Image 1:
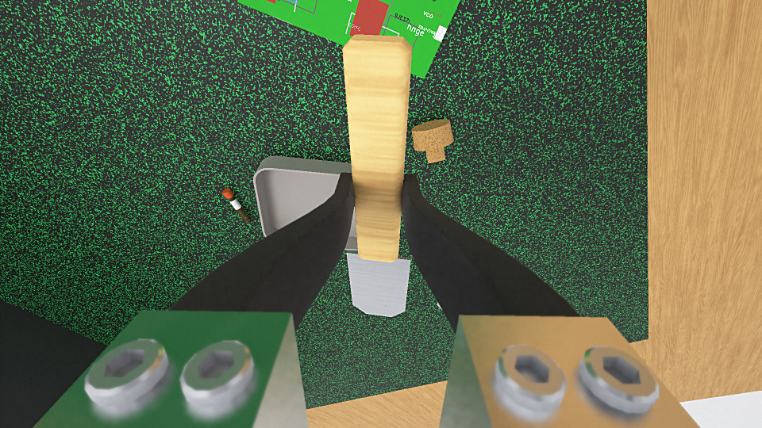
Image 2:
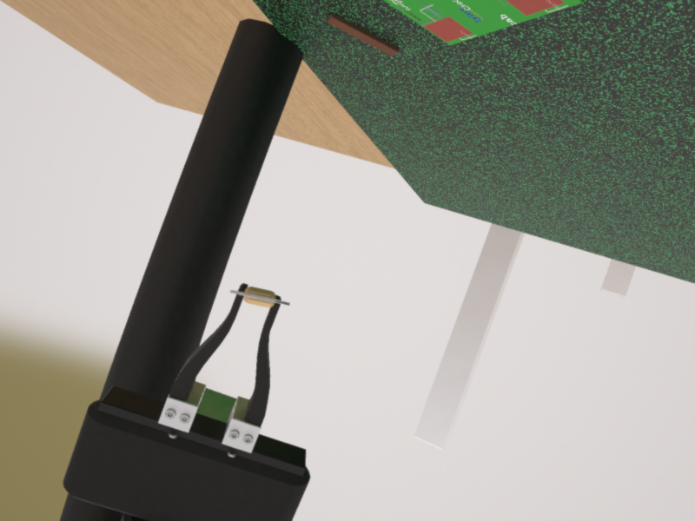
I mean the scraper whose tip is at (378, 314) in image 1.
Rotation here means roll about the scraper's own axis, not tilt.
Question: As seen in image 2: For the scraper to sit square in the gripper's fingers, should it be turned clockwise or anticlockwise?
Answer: Clockwise
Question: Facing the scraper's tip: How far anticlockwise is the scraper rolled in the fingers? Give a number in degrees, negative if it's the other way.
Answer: 8
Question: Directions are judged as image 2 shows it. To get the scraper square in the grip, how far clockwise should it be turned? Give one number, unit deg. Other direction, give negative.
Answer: 8
